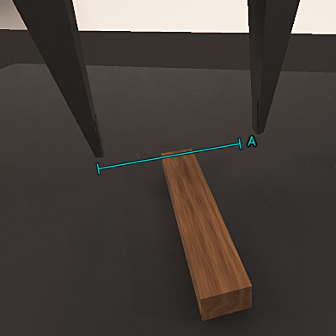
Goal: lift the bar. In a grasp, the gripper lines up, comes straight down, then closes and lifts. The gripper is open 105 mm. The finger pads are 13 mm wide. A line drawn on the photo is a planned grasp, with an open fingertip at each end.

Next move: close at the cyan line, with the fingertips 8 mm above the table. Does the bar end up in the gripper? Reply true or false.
true
